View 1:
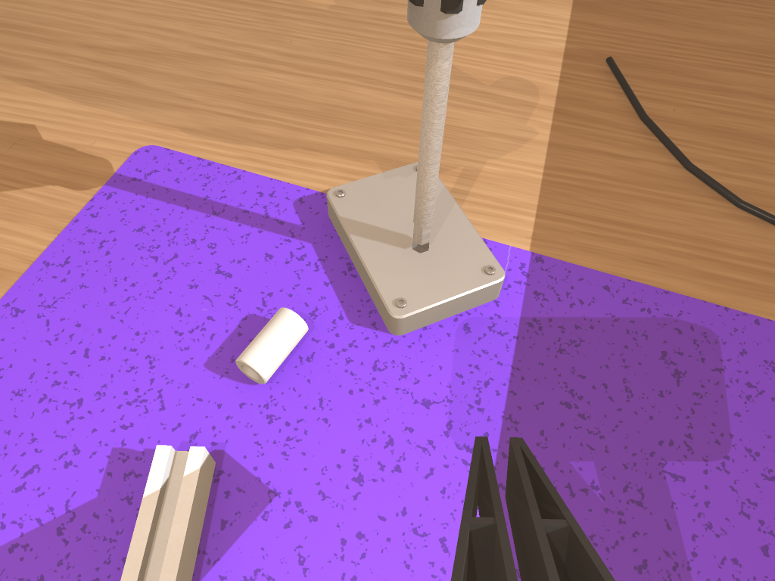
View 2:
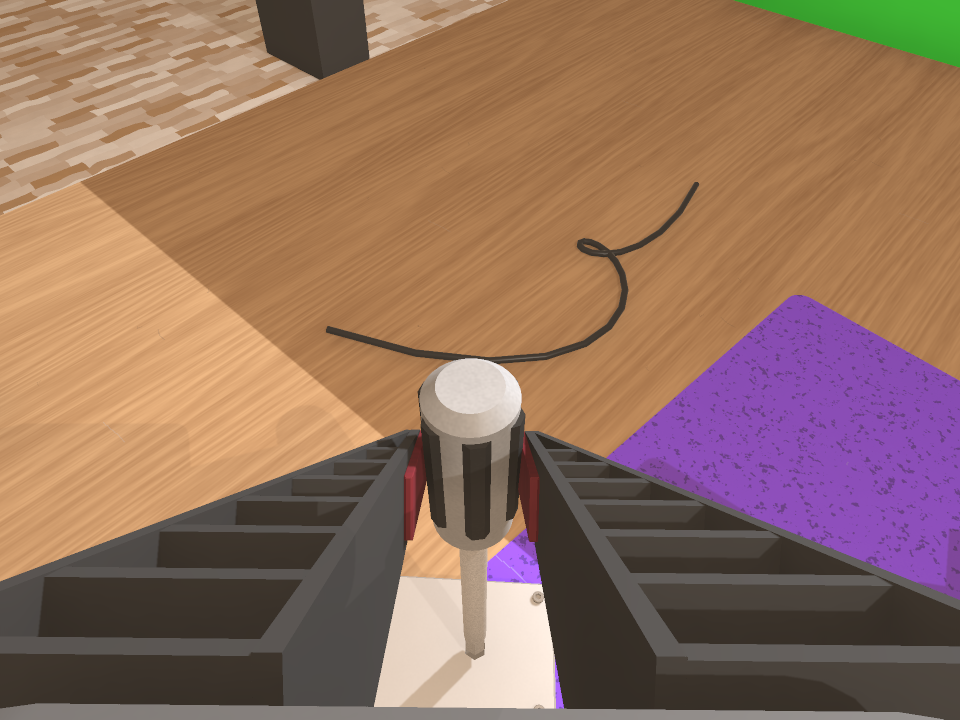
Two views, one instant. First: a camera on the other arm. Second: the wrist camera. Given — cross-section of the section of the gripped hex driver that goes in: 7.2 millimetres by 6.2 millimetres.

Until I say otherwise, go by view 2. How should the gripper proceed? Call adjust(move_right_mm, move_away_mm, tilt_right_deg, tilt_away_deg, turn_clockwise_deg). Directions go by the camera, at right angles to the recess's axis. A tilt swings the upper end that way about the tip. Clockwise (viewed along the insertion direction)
adjust(0.0, 0.0, 1, -1, 3)
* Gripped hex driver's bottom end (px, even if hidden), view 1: (421, 238)
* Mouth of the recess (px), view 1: (420, 245)
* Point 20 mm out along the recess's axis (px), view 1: (424, 210)
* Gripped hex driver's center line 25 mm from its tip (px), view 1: (426, 191)
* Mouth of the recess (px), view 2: (475, 648)
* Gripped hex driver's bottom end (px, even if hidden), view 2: (475, 644)
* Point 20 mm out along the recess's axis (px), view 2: (475, 627)
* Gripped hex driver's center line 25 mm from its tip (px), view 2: (474, 615)
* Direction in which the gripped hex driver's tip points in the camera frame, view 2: [0.01, 0.67, 0.74]
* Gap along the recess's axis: 4 mm
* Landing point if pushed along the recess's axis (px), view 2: (475, 648)
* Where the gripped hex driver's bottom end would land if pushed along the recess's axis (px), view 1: (420, 245)
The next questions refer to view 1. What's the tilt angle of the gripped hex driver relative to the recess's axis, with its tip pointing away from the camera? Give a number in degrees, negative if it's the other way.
-1
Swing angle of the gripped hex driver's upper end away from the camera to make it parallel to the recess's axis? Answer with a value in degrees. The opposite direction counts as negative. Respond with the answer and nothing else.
-1
